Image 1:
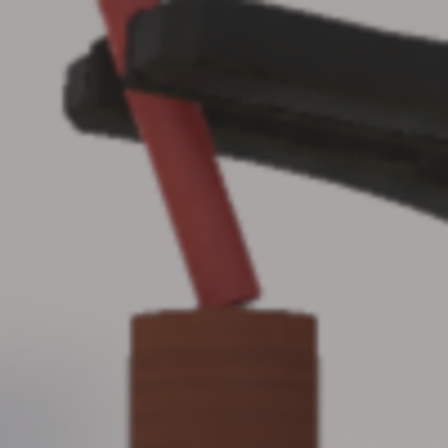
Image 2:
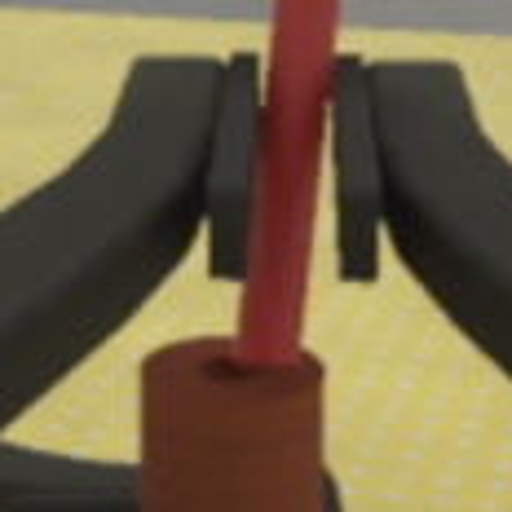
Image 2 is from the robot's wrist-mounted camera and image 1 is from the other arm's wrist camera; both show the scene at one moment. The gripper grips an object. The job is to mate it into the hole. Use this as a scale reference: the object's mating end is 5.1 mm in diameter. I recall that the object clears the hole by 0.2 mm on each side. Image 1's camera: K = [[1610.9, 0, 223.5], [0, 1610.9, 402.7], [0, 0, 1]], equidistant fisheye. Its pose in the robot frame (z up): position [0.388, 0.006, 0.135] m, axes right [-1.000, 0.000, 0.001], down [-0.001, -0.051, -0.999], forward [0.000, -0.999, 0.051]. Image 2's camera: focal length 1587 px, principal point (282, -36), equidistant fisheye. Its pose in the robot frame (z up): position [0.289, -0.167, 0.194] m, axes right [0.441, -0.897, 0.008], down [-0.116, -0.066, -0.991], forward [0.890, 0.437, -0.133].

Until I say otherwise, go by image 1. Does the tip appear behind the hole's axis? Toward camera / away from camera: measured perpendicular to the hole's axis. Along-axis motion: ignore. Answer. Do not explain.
yes

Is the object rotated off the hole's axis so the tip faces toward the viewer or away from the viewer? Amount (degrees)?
away, 3°

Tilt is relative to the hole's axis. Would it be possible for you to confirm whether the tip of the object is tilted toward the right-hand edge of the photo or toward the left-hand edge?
It is tilted toward the right-hand edge.
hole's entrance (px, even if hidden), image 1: (224, 318)
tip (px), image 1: (233, 308)
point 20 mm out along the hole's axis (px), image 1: (224, 60)
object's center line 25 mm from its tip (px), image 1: (132, 9)
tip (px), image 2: (265, 365)
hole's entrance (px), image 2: (232, 367)
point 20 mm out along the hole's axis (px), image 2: (233, 112)
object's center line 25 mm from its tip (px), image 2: (303, 35)
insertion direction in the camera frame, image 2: [-0.01, 0.99, 0.14]
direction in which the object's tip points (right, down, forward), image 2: [-0.11, 0.98, -0.17]
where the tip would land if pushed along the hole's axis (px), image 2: (265, 379)
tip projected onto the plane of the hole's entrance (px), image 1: (233, 323)
